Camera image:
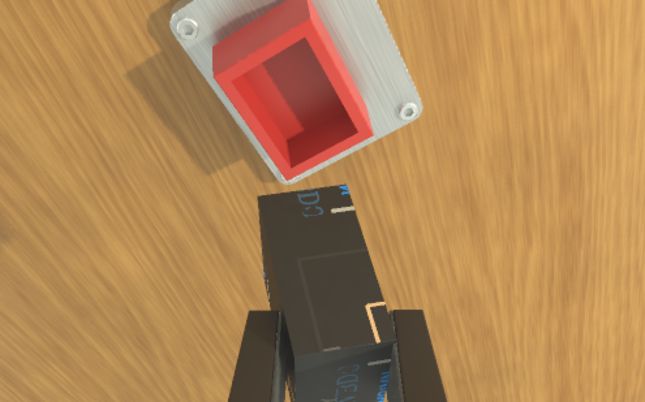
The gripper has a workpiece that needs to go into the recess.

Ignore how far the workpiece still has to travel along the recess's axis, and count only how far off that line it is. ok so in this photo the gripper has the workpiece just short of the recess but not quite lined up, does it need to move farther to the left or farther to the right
farther to the right

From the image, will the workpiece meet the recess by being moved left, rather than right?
No

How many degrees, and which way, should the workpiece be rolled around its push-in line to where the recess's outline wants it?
28° counterclockwise.

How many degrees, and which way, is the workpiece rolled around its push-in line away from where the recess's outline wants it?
28° clockwise.

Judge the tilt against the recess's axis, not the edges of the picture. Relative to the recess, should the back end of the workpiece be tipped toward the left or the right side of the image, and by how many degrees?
Toward the left side, 6 degrees

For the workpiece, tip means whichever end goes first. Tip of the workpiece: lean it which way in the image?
Right

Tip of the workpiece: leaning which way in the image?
Left

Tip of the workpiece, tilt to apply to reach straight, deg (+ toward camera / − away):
-8°

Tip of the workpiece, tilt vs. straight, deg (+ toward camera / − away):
8°

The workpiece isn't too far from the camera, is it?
No, it isn't.

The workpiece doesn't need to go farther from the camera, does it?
Yes, it does.

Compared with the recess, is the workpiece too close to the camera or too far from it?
Too close
